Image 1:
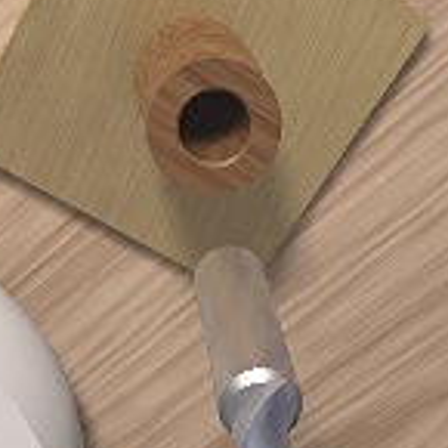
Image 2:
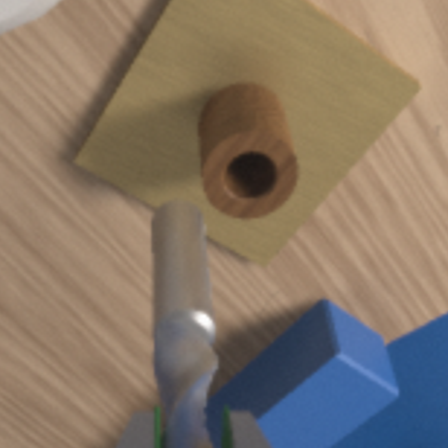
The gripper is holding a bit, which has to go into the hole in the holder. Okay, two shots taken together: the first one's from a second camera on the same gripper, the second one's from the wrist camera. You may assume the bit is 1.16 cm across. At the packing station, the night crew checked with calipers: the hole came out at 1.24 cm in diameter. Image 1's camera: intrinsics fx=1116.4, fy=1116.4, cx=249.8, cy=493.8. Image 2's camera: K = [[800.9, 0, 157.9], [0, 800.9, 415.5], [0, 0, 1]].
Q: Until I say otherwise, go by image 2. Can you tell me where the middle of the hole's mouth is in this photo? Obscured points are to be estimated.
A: (249, 177)
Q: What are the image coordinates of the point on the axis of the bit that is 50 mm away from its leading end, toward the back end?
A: (185, 363)
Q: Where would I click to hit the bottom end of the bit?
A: (177, 220)
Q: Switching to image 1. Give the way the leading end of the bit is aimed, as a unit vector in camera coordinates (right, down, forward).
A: [-0.12, -0.58, 0.80]
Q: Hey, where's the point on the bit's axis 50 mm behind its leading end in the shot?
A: (268, 439)
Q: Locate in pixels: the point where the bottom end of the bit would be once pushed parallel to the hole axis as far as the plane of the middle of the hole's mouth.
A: (211, 227)
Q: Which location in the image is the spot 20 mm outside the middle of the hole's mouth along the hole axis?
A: (233, 170)
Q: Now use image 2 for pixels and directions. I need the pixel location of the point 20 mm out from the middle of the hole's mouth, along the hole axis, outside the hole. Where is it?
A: (257, 222)
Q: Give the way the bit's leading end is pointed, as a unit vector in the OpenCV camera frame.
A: [-0.01, -0.68, 0.73]
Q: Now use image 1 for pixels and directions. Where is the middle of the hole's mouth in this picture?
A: (215, 128)
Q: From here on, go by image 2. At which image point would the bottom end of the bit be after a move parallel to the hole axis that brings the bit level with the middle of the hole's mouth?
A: (176, 175)
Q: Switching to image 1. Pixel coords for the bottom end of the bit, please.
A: (228, 275)
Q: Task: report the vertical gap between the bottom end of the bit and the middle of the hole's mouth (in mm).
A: 20.0 mm
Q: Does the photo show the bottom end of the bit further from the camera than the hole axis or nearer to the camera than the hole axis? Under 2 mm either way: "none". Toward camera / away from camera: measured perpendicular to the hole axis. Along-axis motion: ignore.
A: Further
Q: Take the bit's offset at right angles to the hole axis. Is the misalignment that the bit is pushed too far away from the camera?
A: Yes
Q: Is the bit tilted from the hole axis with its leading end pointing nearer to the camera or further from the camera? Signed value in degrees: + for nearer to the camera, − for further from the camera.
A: -2
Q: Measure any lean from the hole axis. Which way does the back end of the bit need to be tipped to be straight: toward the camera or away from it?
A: The back end needs to be tipped away from the camera.
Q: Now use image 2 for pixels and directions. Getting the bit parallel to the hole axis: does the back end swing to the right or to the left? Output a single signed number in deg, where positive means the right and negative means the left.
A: -1
